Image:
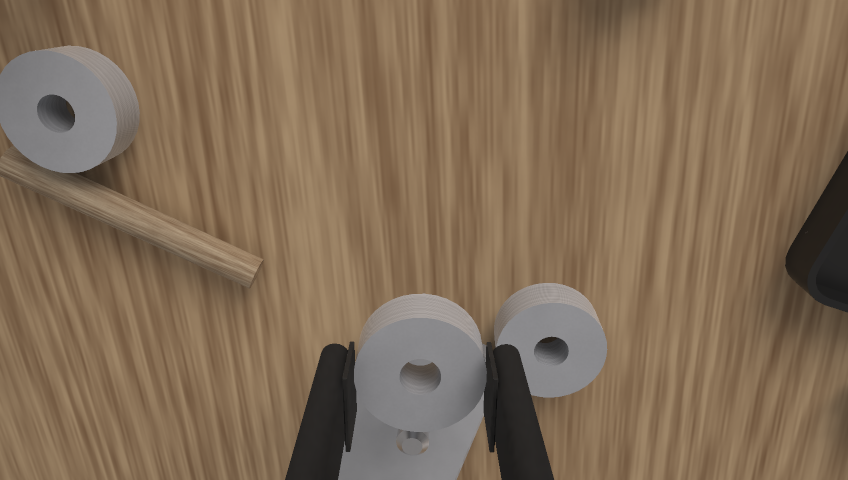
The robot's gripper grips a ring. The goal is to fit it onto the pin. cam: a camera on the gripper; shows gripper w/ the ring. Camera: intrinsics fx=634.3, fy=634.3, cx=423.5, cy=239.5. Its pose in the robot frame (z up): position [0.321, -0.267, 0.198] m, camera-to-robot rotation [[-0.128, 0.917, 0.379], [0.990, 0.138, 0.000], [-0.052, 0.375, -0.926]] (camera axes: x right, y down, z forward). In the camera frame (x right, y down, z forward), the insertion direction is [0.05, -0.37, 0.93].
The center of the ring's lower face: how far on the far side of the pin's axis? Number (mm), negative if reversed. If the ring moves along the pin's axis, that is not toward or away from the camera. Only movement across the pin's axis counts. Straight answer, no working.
-37.2
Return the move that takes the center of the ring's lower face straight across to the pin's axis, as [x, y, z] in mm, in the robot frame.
[37.2, 2.0, 0.0]
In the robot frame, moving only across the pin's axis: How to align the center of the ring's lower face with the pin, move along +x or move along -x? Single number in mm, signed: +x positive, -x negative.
37.2
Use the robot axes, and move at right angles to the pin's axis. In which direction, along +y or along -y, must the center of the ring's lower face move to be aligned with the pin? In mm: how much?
2.0 mm +y
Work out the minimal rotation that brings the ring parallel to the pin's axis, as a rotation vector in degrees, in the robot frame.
[3, 2, 0]
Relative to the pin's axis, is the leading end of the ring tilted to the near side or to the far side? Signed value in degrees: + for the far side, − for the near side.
2
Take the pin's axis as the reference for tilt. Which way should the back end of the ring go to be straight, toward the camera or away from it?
Away from the camera, by 2°.
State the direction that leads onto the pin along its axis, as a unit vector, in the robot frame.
[0.00, 0.00, -1.00]
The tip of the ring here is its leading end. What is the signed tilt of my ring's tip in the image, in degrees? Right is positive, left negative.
-3°
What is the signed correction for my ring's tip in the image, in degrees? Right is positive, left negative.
3°
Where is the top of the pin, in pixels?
x=412, y=446
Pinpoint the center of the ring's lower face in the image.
x=420, y=348
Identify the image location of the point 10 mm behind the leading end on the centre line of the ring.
x=420, y=367
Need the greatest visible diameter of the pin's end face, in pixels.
21
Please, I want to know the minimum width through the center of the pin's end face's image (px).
17
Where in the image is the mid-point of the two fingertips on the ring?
x=420, y=376
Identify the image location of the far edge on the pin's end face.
x=411, y=454
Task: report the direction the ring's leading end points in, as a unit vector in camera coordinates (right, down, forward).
[0.00, -0.36, 0.93]
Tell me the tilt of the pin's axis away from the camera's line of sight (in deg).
40
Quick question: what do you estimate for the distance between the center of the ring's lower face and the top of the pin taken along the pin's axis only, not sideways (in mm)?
1.2
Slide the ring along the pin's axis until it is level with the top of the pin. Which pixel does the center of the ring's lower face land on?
x=420, y=346
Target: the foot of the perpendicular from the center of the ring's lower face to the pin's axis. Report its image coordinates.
x=411, y=449
